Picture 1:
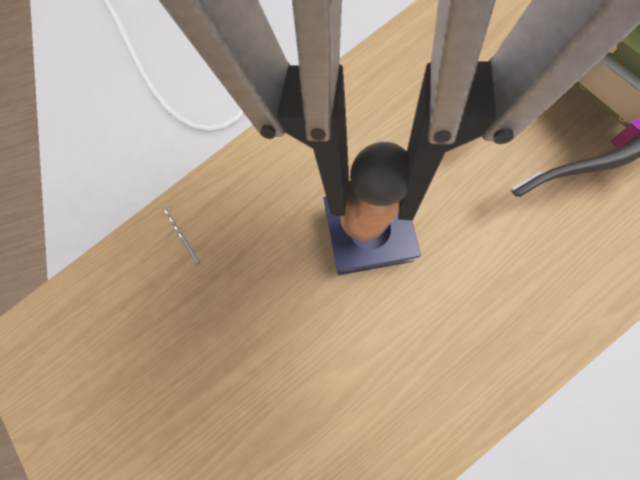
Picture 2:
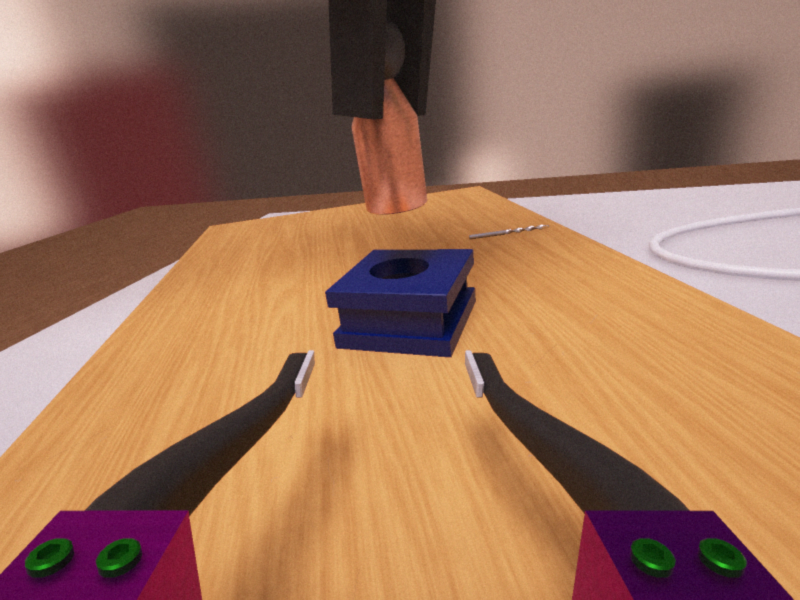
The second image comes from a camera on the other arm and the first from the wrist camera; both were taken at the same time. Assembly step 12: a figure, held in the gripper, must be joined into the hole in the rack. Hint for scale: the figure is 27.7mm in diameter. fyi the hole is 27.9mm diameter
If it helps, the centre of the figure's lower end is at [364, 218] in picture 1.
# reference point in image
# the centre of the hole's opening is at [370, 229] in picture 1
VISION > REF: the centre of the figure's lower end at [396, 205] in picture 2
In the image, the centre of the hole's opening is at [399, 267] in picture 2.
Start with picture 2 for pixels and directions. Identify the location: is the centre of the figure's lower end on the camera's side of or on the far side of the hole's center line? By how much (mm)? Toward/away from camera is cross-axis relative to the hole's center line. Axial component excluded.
5.1 mm to the far side
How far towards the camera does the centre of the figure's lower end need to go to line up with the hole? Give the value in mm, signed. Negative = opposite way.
5.1
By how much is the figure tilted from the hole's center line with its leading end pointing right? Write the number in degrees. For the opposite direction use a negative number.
2.1
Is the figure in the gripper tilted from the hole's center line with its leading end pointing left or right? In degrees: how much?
2.1° right
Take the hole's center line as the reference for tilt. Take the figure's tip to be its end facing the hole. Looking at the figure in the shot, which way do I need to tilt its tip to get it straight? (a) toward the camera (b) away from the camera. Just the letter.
a
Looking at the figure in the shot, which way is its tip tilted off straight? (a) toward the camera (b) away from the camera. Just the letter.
b
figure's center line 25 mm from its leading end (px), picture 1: [369, 204]
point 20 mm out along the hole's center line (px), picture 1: [372, 220]
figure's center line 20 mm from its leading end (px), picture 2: [390, 160]
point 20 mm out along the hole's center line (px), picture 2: [394, 225]
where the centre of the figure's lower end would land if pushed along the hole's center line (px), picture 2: [403, 263]
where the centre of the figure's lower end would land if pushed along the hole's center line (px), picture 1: [361, 230]
